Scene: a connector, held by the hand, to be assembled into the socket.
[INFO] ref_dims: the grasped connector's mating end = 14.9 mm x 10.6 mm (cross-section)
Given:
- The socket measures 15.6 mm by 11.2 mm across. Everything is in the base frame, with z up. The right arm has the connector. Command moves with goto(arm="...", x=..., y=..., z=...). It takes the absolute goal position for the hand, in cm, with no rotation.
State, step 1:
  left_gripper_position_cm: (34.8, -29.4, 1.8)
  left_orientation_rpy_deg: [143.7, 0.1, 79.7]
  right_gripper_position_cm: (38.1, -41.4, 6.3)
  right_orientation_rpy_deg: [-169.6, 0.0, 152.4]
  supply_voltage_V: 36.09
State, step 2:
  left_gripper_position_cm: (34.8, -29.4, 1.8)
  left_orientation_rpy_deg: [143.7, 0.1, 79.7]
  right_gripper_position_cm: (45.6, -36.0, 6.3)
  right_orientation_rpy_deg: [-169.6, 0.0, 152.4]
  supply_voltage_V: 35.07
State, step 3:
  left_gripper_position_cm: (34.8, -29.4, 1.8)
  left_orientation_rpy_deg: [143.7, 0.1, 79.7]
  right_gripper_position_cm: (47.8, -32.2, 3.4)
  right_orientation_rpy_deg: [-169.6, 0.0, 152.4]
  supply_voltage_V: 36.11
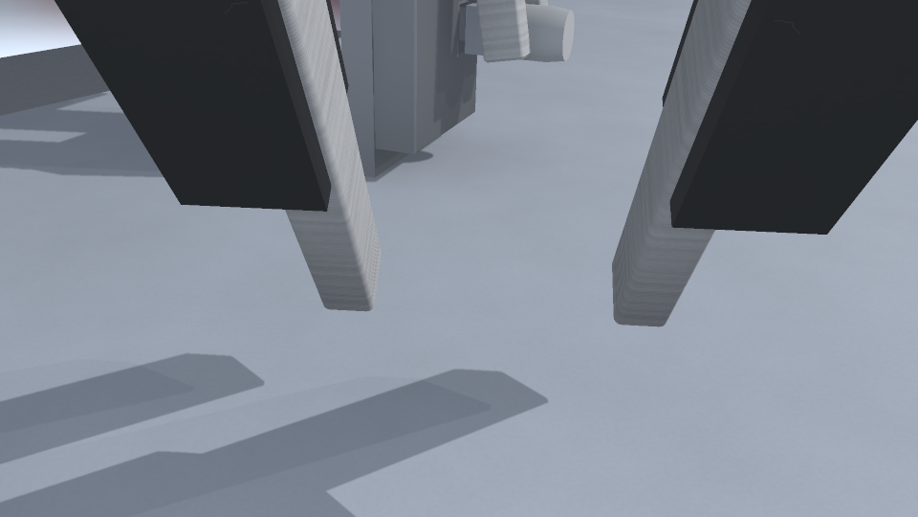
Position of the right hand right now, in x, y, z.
(47.8, -32.2, 3.4)
